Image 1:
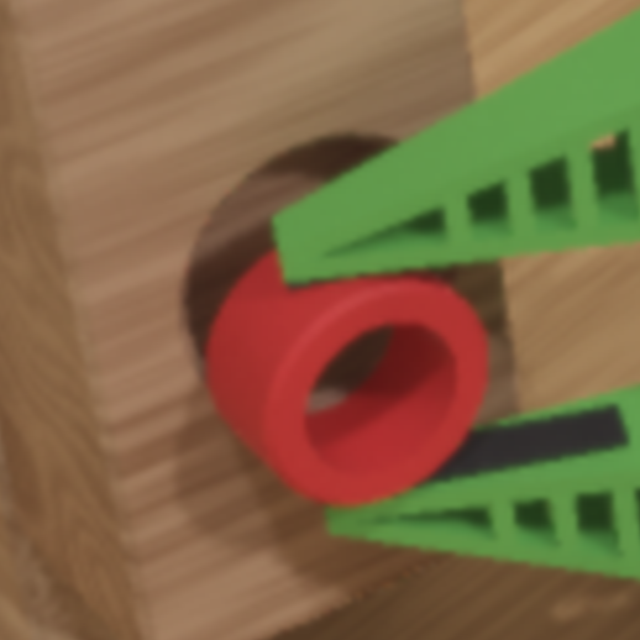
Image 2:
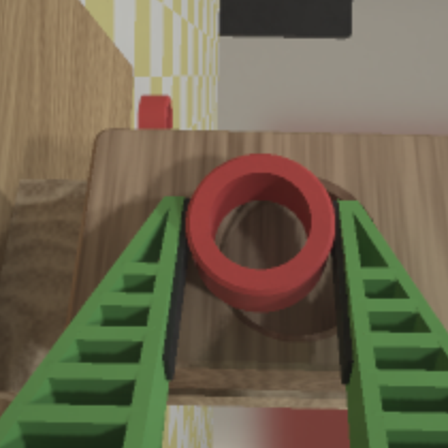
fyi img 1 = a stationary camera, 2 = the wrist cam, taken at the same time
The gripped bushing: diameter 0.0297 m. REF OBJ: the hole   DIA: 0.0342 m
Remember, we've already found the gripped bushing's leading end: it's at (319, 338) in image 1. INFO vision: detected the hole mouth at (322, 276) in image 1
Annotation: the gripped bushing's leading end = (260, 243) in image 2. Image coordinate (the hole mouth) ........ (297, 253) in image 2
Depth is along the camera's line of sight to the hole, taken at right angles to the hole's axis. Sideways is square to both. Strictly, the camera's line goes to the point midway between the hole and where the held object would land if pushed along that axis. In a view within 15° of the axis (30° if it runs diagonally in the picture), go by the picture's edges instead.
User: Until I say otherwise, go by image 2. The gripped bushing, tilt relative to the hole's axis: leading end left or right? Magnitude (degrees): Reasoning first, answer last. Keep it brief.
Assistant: Leading end at (260, 243)
10 mm back along its center line: (260, 228)
If it were straight, that would be at (261, 228)
The difference has a component of 0.6 px left
At about 4.88 px/mm, that's 0.6 / 4.88 = 0.1 mm
Its back end leans asin(0.1 / 10) = 1° that way, so its leading end points right
So: Right, 1°
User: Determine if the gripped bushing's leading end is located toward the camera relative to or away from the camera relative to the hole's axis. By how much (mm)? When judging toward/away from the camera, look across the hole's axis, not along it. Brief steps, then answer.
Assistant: Image 2: leading end at (260, 243), hole at (297, 253)
Image 1: leading end at (319, 338), hole at (322, 276)
Let g be the gap along the axis, d the offset away from image 2's camera, and s the offset to the right in image 2
s ≈ -8.1 mm
In image 2 it looks 0.5 mm out along the axis: 0.3 g + 0.95 d + 0.09 s = 0.5
In image 1 it looks 4.7 mm out along the axis: 0.63 g - 0.45 d - 0.63 s = 4.7
Solving: g = 0.2 mm, d = 1.2 mm
So: Away, 1.2 mm
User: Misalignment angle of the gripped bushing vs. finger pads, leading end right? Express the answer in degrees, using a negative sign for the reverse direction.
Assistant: +1
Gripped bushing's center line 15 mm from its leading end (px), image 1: (379, 395)
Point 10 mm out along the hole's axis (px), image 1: (362, 313)
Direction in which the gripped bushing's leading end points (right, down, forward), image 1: [-0.58, -0.44, 0.68]
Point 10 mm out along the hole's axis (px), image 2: (299, 238)
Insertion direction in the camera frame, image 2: [-0.01, 0.46, 0.89]
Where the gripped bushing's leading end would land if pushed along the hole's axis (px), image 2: (260, 244)
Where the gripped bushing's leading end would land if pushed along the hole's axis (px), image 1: (317, 336)
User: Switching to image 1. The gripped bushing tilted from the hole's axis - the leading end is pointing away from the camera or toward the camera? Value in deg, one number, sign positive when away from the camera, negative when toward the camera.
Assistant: -1
